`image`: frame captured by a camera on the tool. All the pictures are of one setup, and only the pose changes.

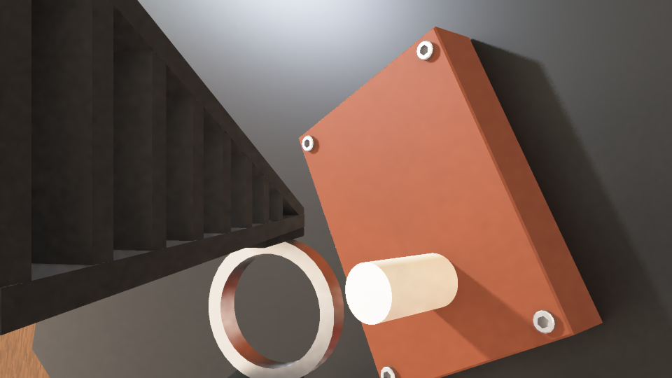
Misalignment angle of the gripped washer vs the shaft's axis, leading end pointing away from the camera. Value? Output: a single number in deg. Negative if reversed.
20.5

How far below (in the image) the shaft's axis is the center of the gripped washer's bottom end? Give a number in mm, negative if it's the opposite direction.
-1

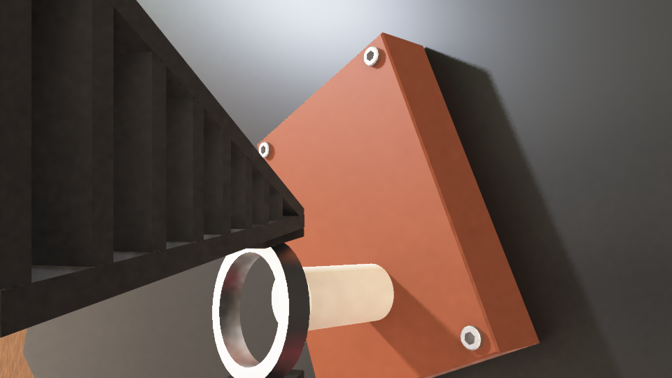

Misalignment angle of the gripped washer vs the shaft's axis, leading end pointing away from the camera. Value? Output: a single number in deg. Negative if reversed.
-2.5

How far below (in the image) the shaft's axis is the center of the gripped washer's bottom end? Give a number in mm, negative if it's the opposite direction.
2
